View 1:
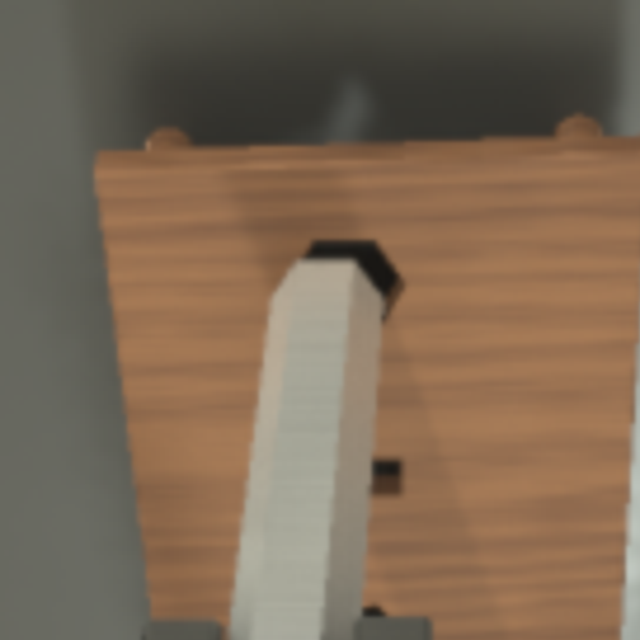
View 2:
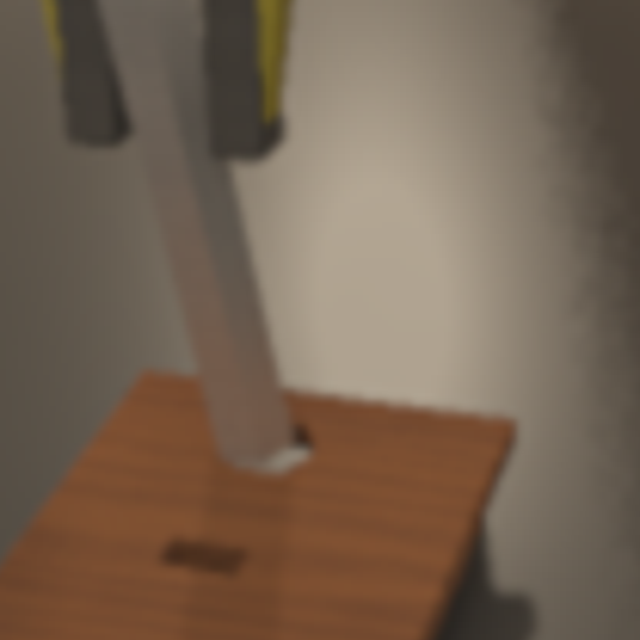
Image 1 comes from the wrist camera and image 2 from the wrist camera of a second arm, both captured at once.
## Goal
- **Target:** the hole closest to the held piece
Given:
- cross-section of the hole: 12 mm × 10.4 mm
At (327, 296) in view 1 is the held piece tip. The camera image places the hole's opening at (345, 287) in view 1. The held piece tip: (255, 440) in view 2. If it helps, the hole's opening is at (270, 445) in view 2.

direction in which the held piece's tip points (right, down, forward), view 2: [0.12, 0.77, 0.63]
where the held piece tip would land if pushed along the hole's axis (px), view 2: (255, 446)
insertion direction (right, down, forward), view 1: [0.01, -0.63, 0.78]
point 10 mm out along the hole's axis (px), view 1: (344, 340)
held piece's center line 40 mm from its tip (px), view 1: (298, 592)

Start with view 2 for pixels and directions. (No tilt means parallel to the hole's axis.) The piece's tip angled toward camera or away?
away

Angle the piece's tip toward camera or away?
toward
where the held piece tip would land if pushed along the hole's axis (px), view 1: (327, 292)

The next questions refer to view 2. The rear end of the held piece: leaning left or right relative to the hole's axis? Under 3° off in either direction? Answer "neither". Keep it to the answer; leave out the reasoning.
left

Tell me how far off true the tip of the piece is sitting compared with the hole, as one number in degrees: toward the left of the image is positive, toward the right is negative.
-6°
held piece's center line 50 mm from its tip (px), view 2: (174, 114)
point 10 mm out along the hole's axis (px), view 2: (264, 381)

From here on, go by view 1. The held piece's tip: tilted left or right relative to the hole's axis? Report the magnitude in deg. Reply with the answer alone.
right, 2°

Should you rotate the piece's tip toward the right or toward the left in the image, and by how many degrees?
Toward the left, 2°
